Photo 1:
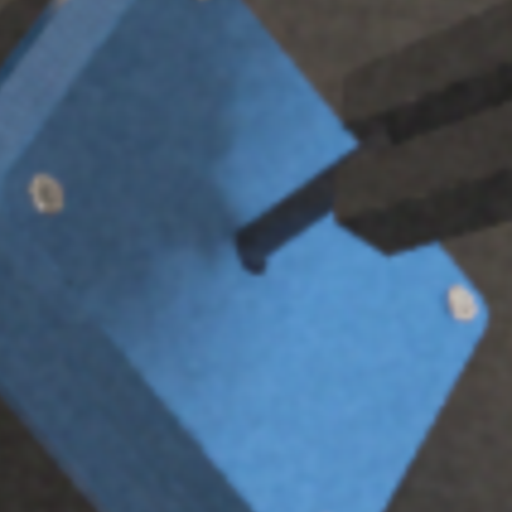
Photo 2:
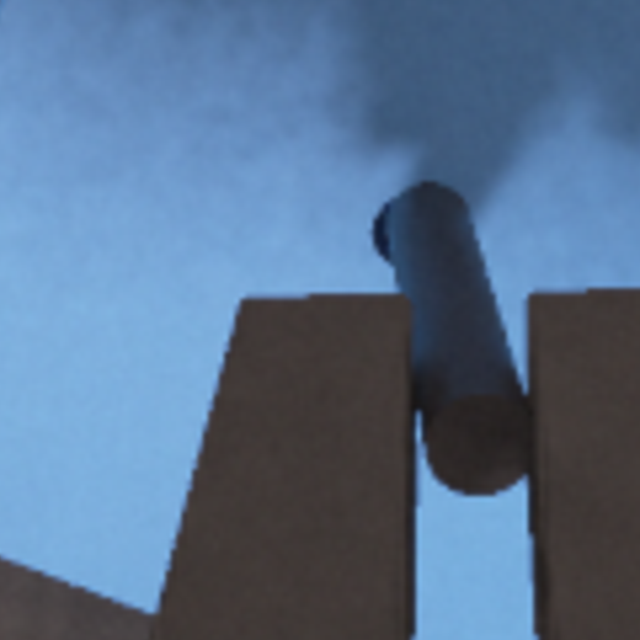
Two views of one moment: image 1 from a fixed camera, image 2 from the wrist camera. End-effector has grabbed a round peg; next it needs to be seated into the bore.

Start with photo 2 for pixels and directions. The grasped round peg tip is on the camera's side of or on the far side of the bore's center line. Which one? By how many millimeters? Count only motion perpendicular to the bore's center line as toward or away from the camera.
1.0 mm to the camera's side

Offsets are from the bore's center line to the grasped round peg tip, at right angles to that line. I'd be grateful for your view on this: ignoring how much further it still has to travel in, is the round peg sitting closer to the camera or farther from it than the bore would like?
closer

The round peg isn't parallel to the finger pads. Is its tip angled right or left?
Left

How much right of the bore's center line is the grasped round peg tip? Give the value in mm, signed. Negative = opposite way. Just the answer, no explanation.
0.6

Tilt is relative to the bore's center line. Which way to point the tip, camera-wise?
Toward the camera.

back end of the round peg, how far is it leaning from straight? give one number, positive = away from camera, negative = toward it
-7°

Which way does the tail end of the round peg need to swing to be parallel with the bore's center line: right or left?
Left

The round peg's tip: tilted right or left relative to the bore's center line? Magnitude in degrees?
4° left

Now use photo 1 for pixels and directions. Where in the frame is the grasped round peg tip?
[249, 246]

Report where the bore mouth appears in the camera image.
[252, 254]

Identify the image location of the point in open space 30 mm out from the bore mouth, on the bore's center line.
[430, 175]

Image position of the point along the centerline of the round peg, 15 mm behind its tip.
[325, 192]

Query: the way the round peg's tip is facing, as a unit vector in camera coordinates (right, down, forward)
[-0.58, 0.48, 0.66]

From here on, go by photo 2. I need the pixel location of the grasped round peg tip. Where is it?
[428, 222]

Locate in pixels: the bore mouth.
[418, 233]

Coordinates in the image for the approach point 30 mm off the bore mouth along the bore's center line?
[414, 539]

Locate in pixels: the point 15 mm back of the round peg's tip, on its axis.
[451, 318]

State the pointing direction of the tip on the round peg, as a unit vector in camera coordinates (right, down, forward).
[-0.07, -0.37, 0.93]

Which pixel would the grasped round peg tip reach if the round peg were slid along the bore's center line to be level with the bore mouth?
[428, 218]

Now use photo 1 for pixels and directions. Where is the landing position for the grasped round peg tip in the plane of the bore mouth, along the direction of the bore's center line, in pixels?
[246, 247]

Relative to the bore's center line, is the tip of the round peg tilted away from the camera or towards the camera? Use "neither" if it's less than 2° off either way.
Away

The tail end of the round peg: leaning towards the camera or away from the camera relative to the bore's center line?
Towards
